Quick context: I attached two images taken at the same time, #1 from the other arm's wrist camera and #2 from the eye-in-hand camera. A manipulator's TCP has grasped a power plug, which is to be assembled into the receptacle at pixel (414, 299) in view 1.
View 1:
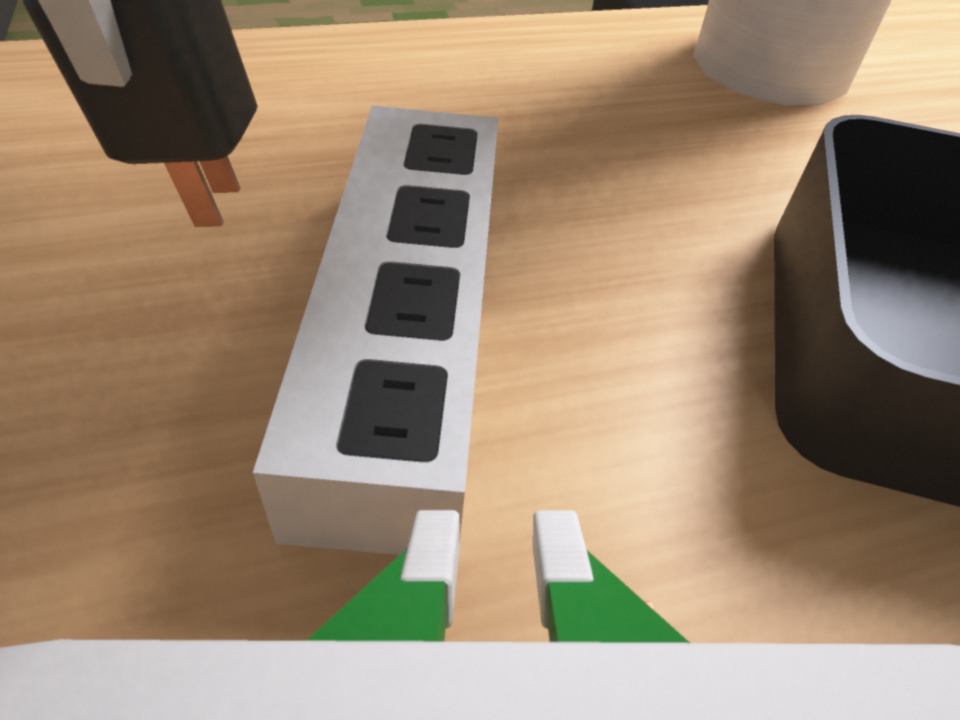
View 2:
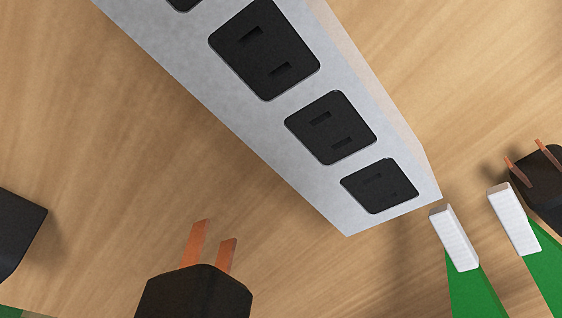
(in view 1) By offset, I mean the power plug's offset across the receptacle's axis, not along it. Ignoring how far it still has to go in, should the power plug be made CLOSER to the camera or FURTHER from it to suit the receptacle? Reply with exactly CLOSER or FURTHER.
CLOSER
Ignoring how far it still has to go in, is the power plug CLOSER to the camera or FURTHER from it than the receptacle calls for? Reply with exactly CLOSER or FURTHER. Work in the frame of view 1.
FURTHER
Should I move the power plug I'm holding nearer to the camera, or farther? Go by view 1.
I should move it nearer.
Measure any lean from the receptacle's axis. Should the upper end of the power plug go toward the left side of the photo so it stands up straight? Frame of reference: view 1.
No
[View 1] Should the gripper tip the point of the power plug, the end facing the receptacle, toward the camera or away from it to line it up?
Away from it
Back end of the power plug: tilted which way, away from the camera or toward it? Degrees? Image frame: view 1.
Away from the camera, 3°
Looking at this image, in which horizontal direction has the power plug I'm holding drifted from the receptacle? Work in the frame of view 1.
To the left.
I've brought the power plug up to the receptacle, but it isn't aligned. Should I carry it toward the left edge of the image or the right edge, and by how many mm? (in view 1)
The right edge, 42.0 mm
